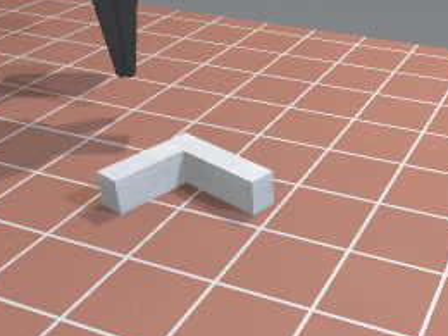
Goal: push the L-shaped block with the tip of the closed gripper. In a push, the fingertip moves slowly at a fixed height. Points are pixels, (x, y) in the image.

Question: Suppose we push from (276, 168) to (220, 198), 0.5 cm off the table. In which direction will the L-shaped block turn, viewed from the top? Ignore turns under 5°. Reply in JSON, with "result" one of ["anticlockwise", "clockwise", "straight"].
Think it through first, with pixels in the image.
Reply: In the image, it goes mostly left.
The center of mass is at (188, 174). Projected to the push's height, it's at (189, 182).
The push's line passes below the center of mass.
Pushing left, below the center of mass, turns it clockwise.
Answer: {"result": "clockwise"}
